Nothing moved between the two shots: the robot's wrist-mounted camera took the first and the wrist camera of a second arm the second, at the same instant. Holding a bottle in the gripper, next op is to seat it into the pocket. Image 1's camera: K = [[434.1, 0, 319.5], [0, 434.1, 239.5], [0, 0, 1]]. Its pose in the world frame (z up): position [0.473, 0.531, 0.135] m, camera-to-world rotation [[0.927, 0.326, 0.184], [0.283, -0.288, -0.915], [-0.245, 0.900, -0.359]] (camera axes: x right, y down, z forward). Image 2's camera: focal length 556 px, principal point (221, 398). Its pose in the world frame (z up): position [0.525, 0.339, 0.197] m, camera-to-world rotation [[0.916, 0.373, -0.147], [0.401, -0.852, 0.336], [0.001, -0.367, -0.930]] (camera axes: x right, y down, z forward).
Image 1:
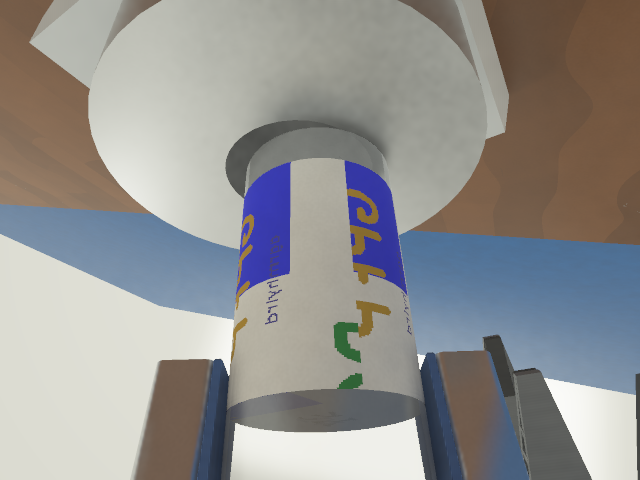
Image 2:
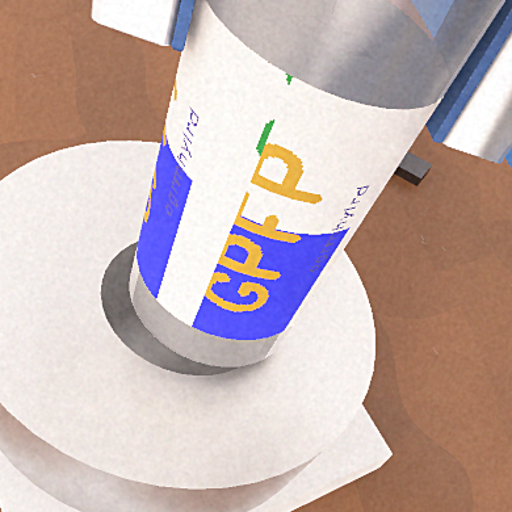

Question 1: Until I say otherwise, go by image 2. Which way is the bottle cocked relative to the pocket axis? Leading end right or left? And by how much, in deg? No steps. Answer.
Left, 1°

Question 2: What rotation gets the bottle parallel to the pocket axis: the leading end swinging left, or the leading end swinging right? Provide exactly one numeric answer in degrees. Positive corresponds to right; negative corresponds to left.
1
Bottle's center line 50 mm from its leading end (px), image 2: (280, 138)
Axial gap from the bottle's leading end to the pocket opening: 1 mm
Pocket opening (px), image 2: (189, 300)
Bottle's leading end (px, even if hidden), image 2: (210, 302)
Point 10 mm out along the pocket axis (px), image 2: (197, 276)
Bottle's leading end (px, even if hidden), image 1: (317, 176)
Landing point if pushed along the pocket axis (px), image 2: (209, 304)
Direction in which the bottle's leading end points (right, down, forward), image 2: [-0.29, 0.50, 0.81]

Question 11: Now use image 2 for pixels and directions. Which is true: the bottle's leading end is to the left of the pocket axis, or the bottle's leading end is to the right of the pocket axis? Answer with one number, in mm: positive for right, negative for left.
6
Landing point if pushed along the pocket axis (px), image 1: (317, 173)
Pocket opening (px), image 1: (299, 174)

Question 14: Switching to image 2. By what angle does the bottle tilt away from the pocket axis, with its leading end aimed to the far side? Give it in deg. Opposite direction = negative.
-3

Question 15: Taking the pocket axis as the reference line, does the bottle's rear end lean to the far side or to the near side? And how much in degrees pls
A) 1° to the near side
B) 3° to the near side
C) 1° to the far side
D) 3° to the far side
D
